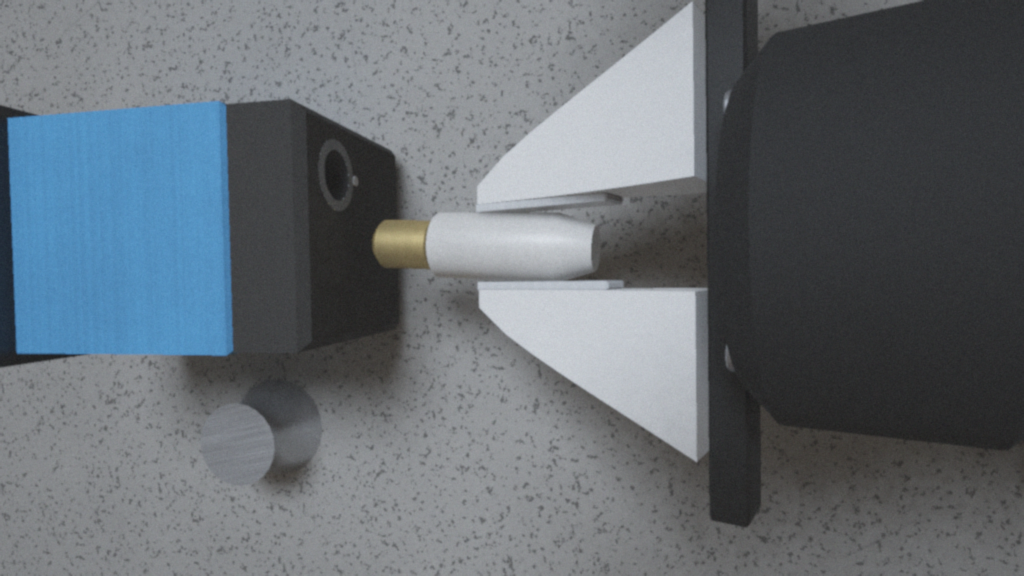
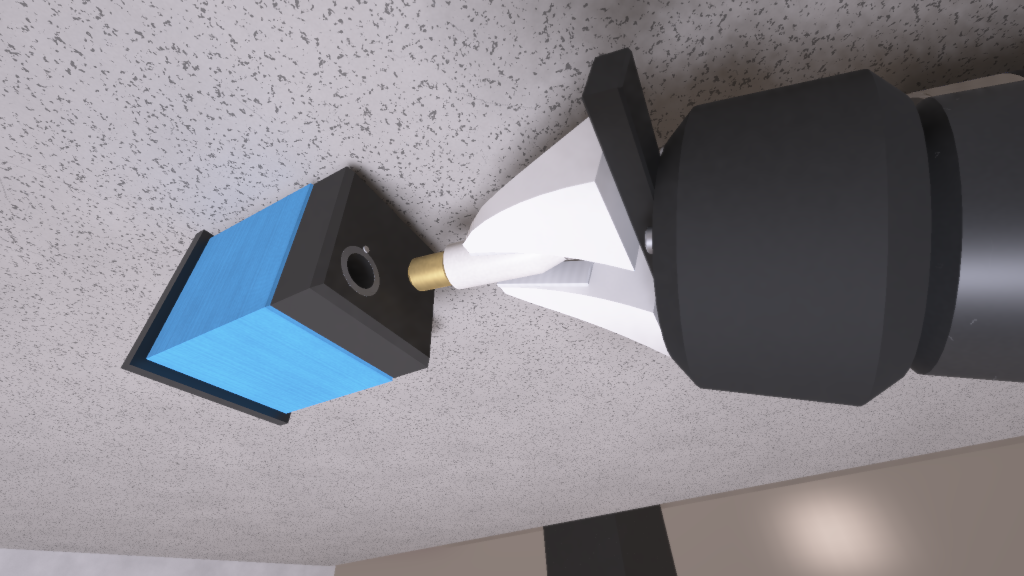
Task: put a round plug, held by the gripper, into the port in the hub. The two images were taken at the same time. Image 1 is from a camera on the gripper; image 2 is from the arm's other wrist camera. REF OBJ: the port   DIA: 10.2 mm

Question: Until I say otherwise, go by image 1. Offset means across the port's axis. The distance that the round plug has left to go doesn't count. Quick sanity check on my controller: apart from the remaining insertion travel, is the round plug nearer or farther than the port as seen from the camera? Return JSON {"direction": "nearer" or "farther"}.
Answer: {"direction": "farther"}
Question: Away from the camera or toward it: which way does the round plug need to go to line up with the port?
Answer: toward
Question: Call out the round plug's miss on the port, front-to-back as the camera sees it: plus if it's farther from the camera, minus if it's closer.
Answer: +3.8 mm
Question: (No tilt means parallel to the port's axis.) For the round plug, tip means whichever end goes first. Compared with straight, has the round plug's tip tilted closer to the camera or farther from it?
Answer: Farther from the camera.
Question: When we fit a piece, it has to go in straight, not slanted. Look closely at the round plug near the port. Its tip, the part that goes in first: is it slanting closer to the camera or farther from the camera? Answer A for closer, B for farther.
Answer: B
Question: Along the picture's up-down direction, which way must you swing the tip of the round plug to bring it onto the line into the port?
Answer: Downward
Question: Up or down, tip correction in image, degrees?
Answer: Down 2°
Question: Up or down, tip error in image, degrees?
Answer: Up 2°
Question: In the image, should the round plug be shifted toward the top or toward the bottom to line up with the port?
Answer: Toward the top
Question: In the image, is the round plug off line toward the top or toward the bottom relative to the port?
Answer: Toward the bottom
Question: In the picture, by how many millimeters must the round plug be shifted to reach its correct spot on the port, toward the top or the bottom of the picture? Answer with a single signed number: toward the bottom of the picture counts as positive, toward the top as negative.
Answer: -14.4 mm
